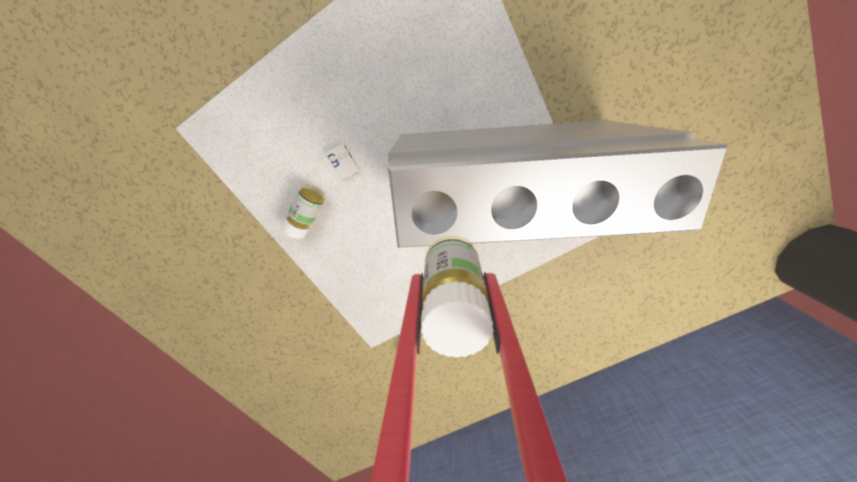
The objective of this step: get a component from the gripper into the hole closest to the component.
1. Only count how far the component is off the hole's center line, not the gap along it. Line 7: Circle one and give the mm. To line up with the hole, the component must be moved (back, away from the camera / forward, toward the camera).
Forward, toward the camera, 10.2 mm
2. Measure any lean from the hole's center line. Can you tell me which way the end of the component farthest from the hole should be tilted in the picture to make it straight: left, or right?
Right
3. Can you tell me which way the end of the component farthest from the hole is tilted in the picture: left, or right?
Left
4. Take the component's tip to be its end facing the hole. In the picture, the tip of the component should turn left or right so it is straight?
left
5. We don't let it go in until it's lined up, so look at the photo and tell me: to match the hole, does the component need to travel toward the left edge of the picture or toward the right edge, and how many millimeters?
Toward the left edge, 7.0 mm
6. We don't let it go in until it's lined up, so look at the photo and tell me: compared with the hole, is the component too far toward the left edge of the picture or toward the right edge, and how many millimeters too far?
Toward the right edge, 7.0 mm
